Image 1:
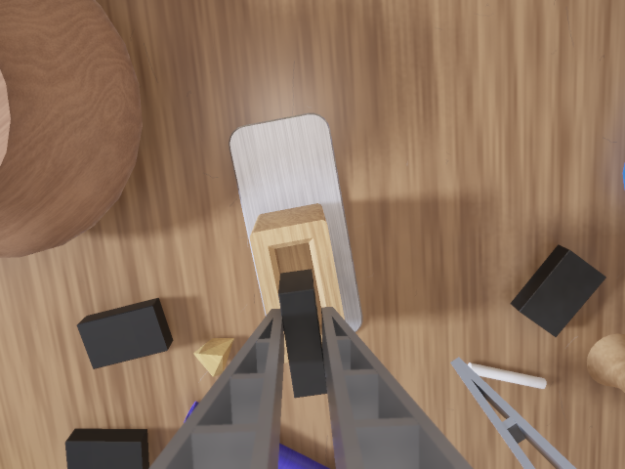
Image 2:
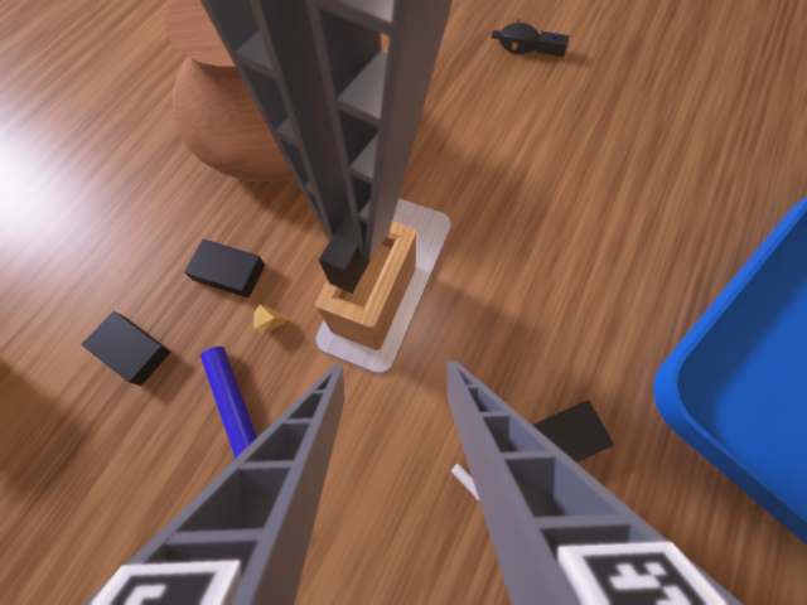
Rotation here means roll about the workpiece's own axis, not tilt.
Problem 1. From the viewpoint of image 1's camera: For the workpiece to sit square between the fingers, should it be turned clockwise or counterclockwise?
clockwise
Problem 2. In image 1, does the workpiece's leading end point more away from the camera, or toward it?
away
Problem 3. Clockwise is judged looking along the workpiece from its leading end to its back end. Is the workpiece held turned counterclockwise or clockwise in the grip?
clockwise
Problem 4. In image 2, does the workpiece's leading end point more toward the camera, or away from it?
away
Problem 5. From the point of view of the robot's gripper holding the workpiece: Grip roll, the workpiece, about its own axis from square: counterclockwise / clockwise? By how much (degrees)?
counterclockwise, 6.2 degrees
